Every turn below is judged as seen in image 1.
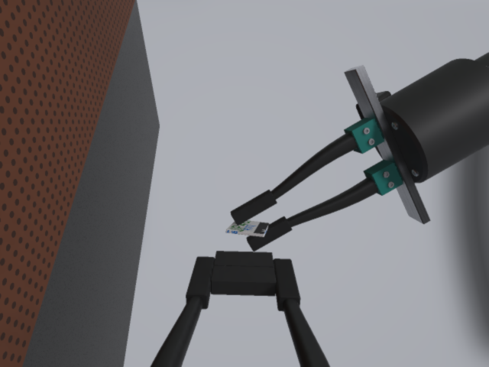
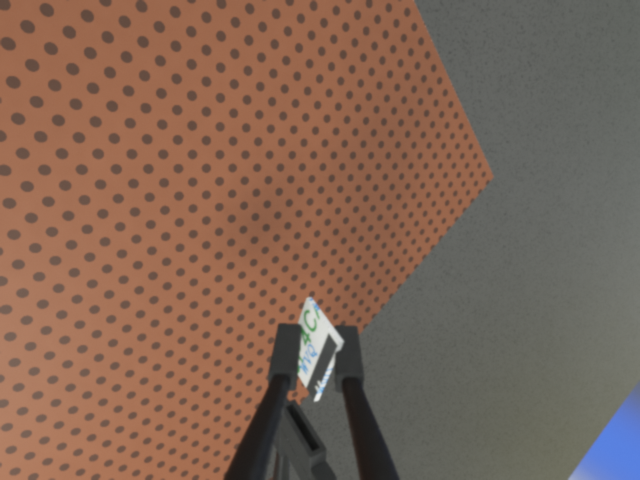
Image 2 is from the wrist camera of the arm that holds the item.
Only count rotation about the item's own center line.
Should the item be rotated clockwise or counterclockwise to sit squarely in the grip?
counterclockwise
